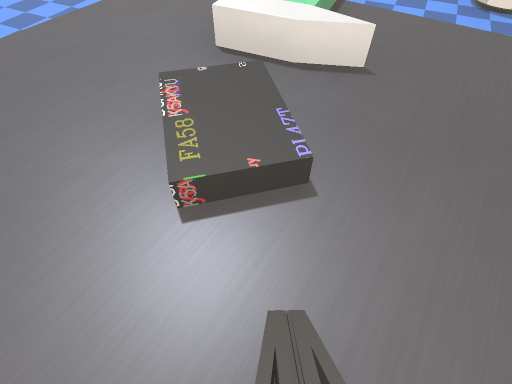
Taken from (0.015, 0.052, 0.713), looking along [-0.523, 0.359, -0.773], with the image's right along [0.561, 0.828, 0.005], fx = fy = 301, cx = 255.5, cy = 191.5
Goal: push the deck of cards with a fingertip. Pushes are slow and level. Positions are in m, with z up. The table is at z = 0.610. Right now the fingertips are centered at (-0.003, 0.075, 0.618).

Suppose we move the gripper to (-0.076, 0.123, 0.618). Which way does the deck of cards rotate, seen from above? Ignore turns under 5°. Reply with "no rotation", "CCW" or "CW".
CCW
